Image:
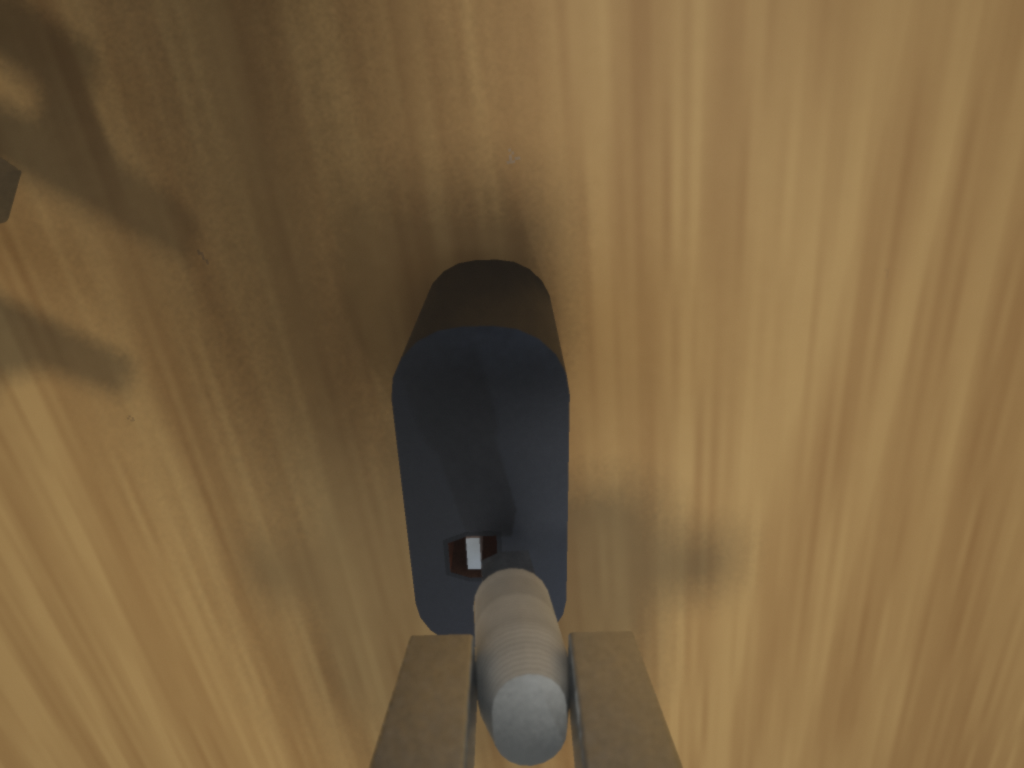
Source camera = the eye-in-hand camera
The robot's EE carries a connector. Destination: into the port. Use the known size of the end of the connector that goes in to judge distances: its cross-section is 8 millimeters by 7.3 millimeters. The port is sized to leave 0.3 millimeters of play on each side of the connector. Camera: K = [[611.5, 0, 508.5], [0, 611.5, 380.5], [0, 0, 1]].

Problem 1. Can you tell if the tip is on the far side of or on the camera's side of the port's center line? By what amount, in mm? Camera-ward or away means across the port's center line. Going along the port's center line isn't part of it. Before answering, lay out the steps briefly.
Tip at (505, 575), port at (473, 557)
Gap along the axis ≈ 5.5 mm
Pushed straight in, it lands at (505, 552)
Its miss has a component of 6.2 px towards the camera
Scale that way ≈ 4.87 px/mm
Offset = 6.2 / 4.87 = 1.3 mm
Answer: Camera's side, 1.3 mm
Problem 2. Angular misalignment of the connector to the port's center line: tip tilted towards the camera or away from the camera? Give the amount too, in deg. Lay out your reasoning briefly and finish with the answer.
If it were straight, the connector would be seen about 42° from end-on
It's seen about 25° from end-on
Its tail end leans 42 - 25 = 17° towards the camera, so its tip points away from the camera
Answer: Away, 17 degrees
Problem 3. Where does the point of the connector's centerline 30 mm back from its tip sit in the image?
(526, 698)
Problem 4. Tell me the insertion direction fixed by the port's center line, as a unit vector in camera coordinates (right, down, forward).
[0.00, -0.41, 0.91]
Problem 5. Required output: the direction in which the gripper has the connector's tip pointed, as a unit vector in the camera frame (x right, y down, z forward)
[-0.08, -0.12, 0.99]
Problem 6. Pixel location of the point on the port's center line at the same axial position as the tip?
(471, 581)
